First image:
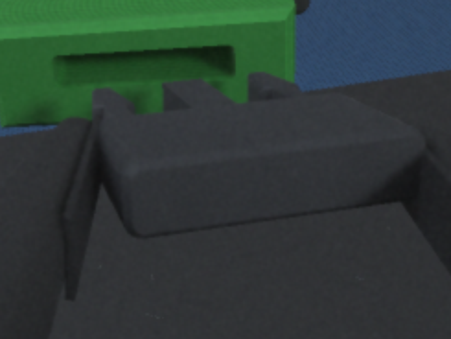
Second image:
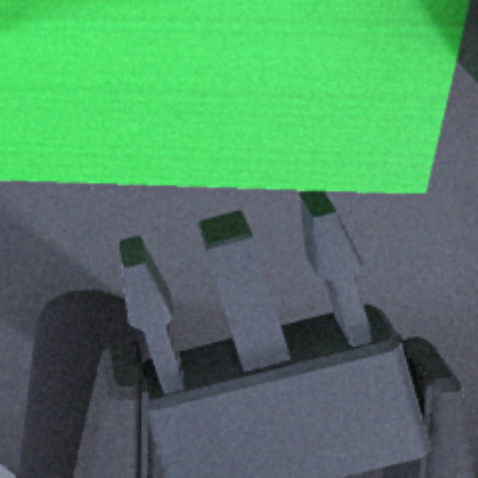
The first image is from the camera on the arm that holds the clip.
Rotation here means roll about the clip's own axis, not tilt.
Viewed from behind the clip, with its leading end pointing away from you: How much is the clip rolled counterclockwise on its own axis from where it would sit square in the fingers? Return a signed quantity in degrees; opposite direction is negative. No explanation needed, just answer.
+3.0

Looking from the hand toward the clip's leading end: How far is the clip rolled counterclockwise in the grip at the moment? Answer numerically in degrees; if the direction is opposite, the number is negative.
+3.0

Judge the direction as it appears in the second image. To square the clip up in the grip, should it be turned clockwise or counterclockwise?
Counterclockwise

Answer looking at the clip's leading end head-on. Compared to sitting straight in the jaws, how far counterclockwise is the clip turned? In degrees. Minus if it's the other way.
-3.0
